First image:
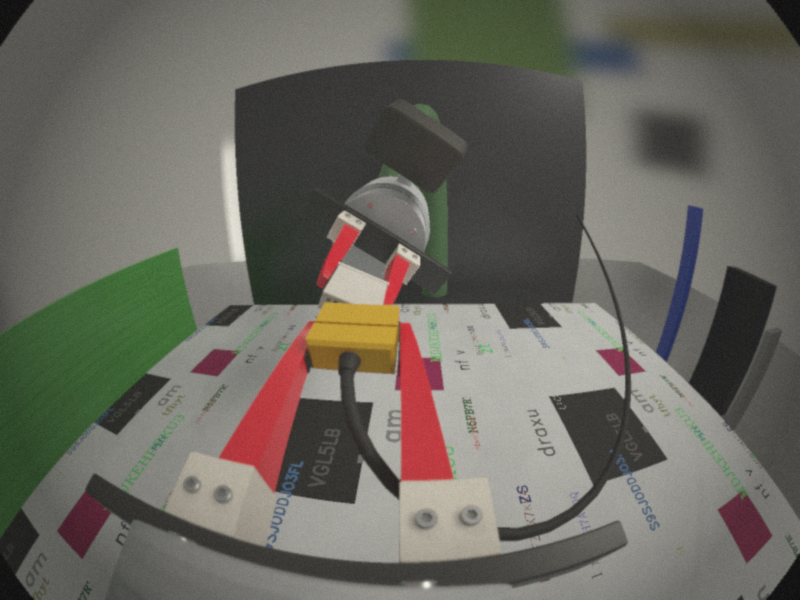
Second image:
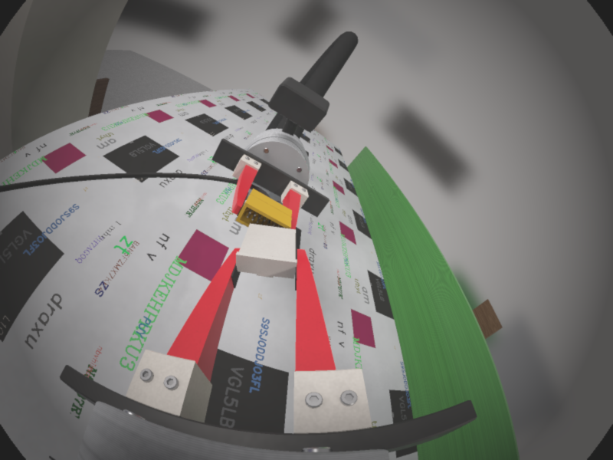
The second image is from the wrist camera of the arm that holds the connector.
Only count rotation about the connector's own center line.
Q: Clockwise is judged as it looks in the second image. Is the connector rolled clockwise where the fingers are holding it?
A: yes

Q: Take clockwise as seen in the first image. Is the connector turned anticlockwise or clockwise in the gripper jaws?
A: anticlockwise
